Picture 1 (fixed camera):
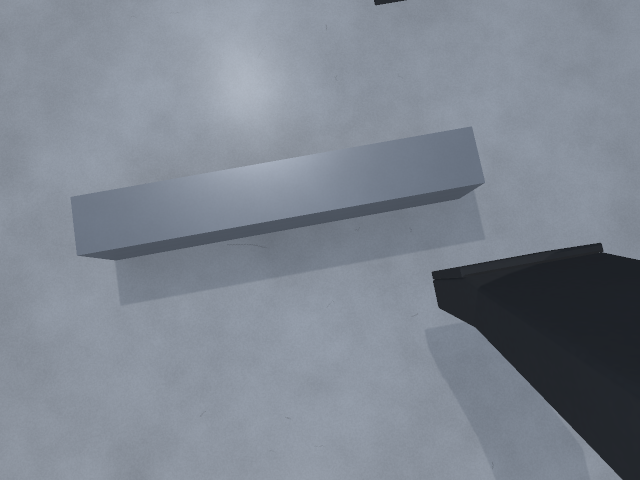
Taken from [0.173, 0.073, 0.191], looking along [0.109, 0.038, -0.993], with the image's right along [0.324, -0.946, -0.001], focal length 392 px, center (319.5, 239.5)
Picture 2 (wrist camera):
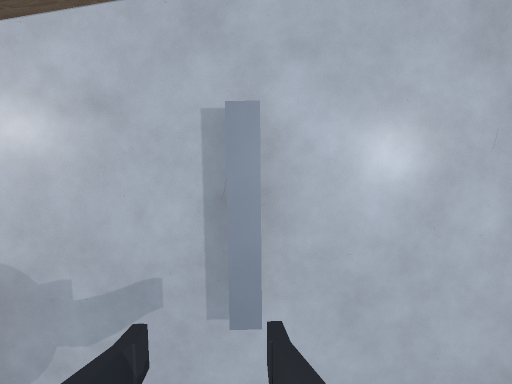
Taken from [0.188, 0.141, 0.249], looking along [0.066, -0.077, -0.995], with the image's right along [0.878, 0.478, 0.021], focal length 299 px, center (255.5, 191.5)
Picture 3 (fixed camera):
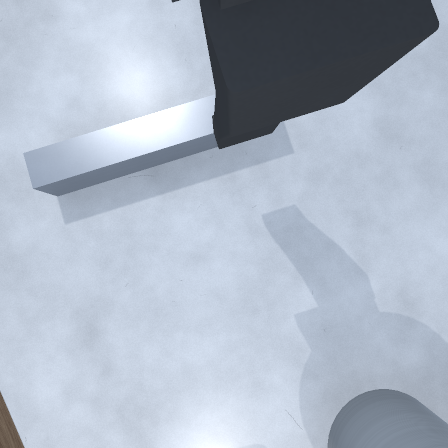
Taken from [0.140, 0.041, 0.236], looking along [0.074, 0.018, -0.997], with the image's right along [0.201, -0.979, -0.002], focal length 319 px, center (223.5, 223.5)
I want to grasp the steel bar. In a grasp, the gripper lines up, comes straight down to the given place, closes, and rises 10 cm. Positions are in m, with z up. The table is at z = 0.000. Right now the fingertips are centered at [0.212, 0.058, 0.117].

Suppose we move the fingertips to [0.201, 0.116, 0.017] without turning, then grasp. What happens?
It's held firmly, and lifts cleanly.

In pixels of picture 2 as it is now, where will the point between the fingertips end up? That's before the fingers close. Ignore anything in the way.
[248, 199]

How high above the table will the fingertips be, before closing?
0.017 m
